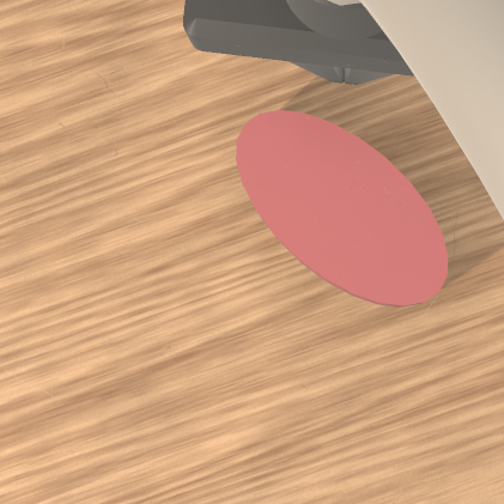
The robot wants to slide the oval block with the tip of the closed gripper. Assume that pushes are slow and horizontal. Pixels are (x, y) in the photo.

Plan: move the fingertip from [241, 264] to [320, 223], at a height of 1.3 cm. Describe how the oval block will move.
It slides along with almost no turn.

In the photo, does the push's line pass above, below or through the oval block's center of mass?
Through it

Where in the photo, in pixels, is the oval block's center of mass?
[341, 211]

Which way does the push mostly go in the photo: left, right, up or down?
right
